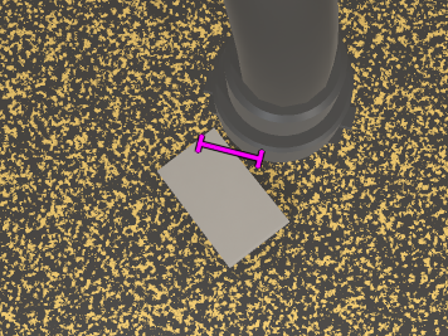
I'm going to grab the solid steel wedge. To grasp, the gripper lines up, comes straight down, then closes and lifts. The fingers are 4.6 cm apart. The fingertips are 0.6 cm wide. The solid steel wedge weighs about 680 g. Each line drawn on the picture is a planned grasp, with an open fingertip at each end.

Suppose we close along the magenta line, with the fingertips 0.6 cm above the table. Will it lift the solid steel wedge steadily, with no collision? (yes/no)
no
